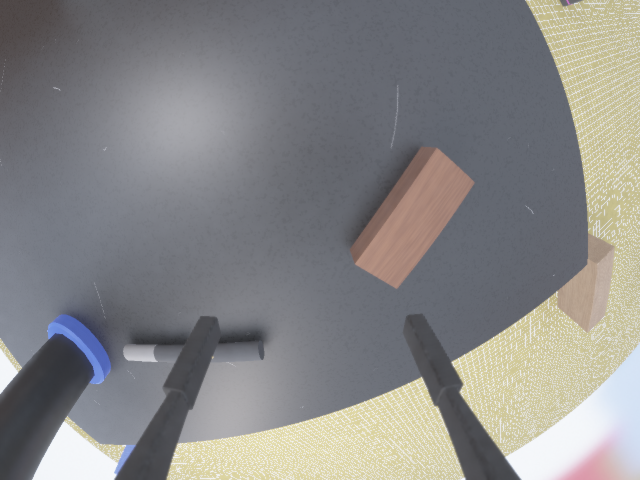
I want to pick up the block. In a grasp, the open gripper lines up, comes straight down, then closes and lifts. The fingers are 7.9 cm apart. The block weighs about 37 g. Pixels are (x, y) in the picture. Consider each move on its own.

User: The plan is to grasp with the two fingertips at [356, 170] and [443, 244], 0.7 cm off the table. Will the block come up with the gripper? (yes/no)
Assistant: yes

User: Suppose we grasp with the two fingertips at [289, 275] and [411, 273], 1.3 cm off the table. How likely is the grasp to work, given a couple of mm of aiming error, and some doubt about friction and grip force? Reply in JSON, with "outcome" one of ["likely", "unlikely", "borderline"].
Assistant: {"outcome": "unlikely"}

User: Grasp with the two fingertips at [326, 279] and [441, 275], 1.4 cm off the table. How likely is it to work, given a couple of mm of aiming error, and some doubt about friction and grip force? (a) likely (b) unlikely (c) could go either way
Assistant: b

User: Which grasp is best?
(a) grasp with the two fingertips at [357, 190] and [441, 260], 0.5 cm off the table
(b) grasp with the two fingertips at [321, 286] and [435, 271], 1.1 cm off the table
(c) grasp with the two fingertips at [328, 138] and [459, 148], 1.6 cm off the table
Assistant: (a)

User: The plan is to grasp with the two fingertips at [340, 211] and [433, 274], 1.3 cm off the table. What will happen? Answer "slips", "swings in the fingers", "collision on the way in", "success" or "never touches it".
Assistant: success

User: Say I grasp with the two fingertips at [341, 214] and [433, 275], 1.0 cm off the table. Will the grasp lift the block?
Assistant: Yes.

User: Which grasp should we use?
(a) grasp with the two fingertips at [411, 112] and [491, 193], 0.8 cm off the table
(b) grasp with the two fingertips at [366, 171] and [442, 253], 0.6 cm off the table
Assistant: (b)

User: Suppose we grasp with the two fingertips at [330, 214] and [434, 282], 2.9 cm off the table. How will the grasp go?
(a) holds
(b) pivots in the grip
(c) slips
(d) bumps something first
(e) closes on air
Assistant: e
